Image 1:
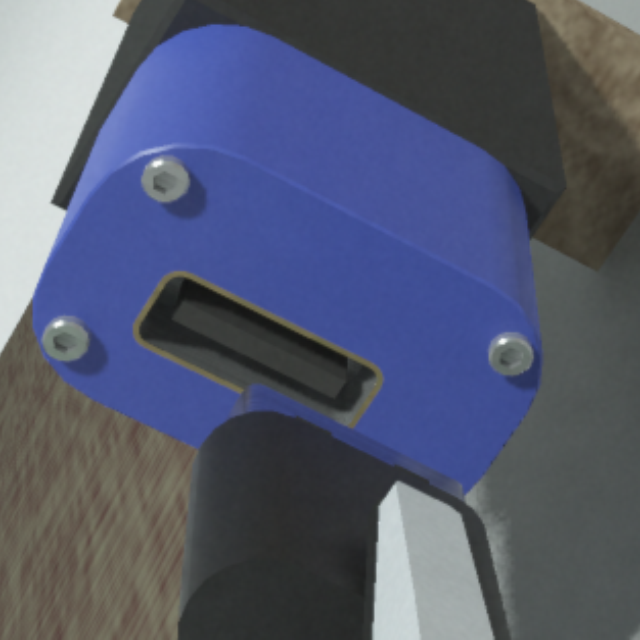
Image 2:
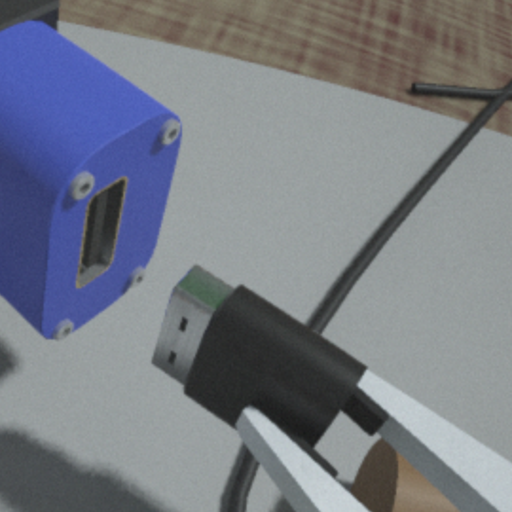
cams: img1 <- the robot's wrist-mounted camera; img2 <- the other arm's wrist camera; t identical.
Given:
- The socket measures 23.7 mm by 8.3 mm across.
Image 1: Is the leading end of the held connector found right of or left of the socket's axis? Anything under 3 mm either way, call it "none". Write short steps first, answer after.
Leading end at [339, 467], socket at [259, 355]
Gap along the axis ≈ 16.5 mm
Pushed straight in, it lands at [346, 369]
Its miss has a component of 88.5 px right
Scale that way ≈ 10.05 px/mm
Offset = 88.5 / 10.05 = 8.8 mm
Final answer: right
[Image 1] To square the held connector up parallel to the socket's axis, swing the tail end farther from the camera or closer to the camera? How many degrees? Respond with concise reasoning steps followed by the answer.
If it were straight, the held connector would be seen about 35° from end-on
It's seen about 27° from end-on
Its tail end leans 35 - 27 = 8° closer to the camera, so its leading end points farther from the camera
Final answer: 8° farther
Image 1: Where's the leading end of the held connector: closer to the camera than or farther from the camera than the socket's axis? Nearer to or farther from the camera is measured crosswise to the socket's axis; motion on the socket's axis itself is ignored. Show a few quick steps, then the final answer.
Image 1: leading end at [339, 467], socket at [259, 355]
Image 2: leading end at [172, 315], socket at [100, 235]
Let g be the gap along the axis, d the offset away from image 1's camera, and s the offset to the right in image 1
s ≈ 8.8 mm
In image 1 it looks 9.1 mm out along the axis: 0.53 g + 0.85 d - 0.04 s = 9.1
In image 2 it looks 18.6 mm out along the axis: 0.91 g - 0.07 d + 0.41 s = 18.6
Solving: g = 16.5 mm, d = 0.8 mm
Final answer: farther
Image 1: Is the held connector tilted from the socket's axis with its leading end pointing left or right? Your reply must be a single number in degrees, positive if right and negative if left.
-4
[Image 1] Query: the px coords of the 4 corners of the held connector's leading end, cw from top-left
[250, 377], [468, 485], [425, 554], [206, 449]
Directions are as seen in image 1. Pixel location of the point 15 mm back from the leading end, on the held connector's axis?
[345, 551]
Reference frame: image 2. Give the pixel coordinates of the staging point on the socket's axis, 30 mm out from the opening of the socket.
[230, 348]
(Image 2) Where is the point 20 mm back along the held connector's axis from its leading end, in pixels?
[267, 379]
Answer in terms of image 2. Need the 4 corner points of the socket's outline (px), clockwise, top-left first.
[89, 199], [126, 176], [109, 265], [77, 288]
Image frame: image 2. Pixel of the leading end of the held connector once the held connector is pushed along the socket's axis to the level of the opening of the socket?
[106, 257]
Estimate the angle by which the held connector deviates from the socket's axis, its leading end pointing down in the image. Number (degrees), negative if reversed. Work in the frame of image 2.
8
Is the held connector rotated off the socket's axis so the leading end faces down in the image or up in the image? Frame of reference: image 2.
down
